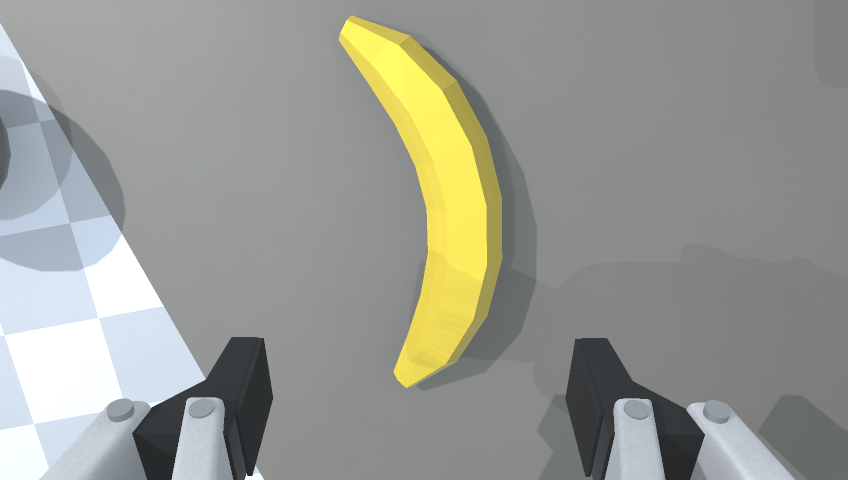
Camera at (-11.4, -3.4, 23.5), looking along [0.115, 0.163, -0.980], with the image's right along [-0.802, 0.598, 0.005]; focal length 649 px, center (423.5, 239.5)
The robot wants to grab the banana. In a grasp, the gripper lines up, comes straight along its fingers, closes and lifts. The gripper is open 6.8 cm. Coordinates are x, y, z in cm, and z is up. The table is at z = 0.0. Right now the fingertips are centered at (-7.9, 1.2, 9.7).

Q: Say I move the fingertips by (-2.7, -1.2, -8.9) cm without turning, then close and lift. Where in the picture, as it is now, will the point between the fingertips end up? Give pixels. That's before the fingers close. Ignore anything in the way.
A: (459, 200)

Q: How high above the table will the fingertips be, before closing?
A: 0.8 cm

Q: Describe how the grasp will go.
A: It's held firmly, and lifts cleanly.
